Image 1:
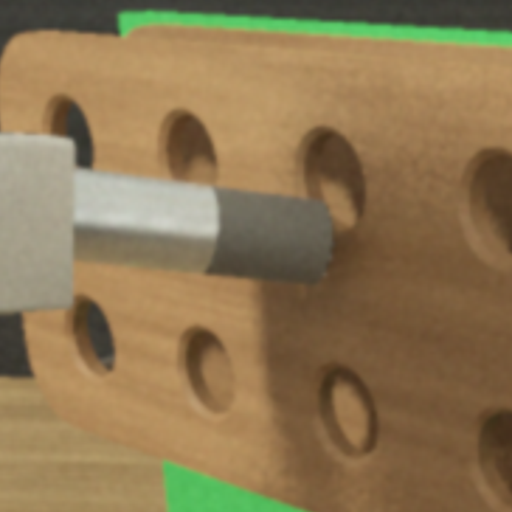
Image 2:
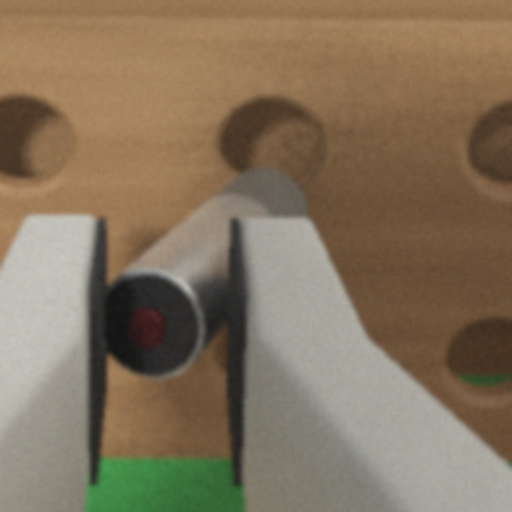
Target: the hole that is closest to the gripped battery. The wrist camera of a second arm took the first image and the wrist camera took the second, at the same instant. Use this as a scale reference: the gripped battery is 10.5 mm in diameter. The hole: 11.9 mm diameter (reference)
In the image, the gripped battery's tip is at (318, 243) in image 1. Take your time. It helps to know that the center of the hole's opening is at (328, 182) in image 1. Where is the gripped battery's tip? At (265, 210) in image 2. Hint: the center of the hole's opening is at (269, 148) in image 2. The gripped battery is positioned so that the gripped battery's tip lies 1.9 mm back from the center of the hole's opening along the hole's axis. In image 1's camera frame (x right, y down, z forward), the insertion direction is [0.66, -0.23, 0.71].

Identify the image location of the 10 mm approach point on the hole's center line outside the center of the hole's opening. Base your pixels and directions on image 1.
(261, 193)
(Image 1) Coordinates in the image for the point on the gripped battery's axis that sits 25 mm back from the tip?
(111, 219)
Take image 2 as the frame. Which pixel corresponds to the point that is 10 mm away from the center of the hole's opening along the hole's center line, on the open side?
(275, 186)
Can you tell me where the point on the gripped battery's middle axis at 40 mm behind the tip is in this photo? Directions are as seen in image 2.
(162, 312)
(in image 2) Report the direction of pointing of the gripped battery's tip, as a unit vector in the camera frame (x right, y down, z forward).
[0.31, -0.18, 0.93]
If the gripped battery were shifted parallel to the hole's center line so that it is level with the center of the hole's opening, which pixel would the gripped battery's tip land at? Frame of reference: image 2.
(264, 202)
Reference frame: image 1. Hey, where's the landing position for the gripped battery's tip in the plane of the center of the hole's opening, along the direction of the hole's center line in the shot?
(330, 240)
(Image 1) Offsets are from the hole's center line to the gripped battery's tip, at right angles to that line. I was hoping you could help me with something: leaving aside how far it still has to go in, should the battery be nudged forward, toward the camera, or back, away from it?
forward
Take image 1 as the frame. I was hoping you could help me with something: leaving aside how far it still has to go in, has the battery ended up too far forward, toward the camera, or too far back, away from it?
back
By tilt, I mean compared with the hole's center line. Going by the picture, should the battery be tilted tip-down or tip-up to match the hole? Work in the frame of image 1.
tip-up
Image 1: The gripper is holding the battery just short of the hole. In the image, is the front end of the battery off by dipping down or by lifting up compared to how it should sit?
down
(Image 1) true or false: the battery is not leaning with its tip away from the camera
true
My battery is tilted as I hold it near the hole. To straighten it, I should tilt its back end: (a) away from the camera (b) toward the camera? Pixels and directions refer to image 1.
b
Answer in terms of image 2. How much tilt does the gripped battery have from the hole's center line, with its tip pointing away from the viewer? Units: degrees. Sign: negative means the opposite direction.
16
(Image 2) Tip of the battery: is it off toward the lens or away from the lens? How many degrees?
Away from the lens, 16°
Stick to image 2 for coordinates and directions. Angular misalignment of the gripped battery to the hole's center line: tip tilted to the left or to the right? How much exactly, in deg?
right, 15 degrees
